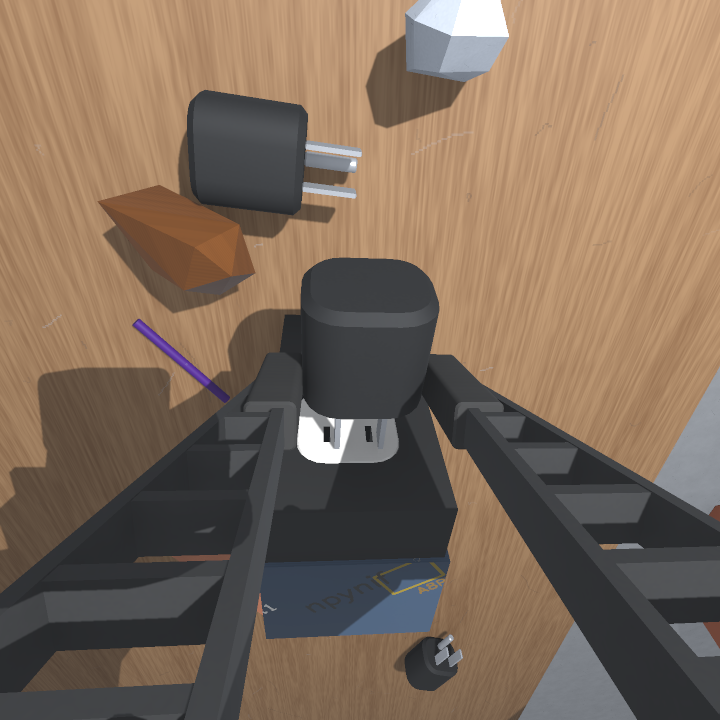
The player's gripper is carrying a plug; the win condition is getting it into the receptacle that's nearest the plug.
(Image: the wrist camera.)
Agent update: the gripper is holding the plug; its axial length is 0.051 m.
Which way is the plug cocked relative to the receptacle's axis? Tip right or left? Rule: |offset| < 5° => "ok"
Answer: ok
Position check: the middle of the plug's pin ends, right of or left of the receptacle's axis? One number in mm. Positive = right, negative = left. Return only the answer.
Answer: 3.2
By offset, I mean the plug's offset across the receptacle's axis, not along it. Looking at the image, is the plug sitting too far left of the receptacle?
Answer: No
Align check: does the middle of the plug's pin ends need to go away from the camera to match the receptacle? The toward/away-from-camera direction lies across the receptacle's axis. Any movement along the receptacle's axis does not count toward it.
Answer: Yes
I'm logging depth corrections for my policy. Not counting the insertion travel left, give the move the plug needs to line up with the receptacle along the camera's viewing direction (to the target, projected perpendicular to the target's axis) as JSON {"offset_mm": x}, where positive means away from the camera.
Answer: {"offset_mm": 3.3}
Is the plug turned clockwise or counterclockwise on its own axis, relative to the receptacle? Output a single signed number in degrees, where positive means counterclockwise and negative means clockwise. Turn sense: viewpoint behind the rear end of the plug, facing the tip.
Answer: 0
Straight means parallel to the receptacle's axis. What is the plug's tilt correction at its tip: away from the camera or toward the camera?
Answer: The tip needs 6° toward the camera.
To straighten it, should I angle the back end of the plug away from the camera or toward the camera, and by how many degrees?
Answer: Away from the camera, 6 degrees
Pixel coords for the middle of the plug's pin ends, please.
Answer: (357, 427)
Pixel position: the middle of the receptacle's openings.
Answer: (347, 422)
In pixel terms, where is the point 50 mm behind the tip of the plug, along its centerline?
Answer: (369, 288)
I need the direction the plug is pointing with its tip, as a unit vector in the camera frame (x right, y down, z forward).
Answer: [-0.06, 0.75, 0.65]
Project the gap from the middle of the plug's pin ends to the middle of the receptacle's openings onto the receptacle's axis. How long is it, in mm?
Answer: 1.0 mm
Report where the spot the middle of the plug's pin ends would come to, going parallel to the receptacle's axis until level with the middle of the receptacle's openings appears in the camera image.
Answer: (357, 430)
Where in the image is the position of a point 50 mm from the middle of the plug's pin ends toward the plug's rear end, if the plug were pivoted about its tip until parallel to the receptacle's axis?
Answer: (368, 277)
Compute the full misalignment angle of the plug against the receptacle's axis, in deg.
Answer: 6°
